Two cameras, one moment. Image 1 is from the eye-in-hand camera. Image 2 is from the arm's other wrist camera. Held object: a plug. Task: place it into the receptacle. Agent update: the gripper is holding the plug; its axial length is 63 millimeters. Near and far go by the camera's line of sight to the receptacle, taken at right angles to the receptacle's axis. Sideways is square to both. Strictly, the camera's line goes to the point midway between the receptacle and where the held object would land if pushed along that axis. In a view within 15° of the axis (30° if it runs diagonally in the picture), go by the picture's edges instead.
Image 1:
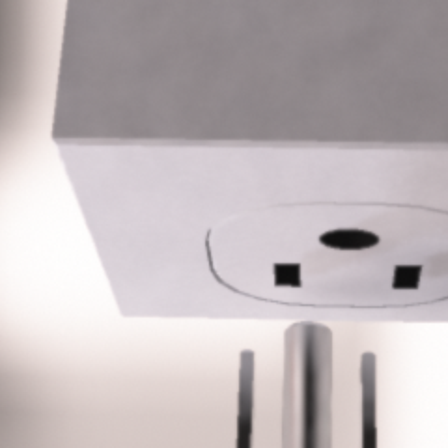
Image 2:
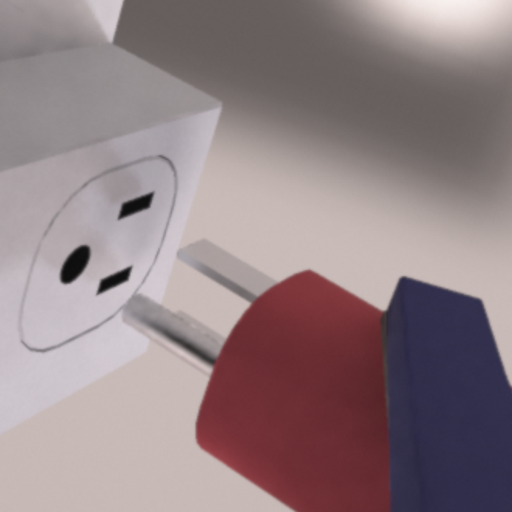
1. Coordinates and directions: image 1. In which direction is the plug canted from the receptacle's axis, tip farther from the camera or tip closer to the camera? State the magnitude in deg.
0°

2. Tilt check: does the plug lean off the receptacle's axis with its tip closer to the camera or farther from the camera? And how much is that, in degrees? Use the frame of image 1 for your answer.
0°

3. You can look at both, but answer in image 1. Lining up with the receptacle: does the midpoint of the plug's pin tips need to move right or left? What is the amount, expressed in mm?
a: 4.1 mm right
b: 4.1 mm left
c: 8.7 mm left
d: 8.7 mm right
a

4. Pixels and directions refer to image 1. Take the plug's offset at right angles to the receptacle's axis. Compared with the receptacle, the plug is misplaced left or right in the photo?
Left

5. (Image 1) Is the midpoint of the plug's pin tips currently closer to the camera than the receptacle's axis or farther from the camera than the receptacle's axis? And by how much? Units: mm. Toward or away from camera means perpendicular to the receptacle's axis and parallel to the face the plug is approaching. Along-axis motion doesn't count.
4.3 mm farther

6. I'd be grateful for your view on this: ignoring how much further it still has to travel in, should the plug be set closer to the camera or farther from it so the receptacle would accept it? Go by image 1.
closer
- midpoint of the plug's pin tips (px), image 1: (308, 344)
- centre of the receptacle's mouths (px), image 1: (347, 259)
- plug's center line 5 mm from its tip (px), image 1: (307, 392)
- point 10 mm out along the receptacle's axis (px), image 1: (347, 355)
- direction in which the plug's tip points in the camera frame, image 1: [0.03, -0.86, 0.50]
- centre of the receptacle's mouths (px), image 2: (102, 252)
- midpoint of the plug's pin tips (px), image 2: (156, 293)
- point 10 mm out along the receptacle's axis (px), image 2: (158, 287)
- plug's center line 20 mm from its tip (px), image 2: (269, 364)
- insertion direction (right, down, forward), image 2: [-0.83, -0.44, 0.35]
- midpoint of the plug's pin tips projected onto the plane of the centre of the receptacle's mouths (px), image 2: (115, 268)
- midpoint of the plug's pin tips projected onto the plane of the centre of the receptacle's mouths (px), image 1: (309, 273)
